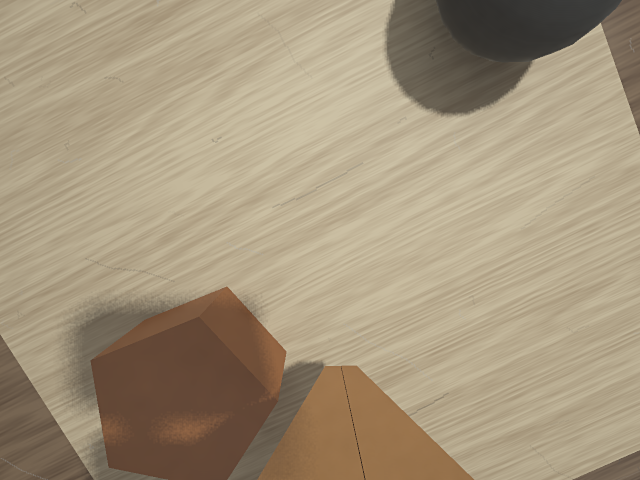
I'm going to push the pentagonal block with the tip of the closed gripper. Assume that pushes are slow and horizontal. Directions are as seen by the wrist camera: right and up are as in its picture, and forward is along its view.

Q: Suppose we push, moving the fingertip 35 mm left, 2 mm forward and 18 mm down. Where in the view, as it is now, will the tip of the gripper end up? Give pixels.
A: (249, 426)

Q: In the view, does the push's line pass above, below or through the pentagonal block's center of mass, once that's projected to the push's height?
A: Below it

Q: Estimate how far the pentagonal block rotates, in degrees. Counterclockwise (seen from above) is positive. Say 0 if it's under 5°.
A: -15
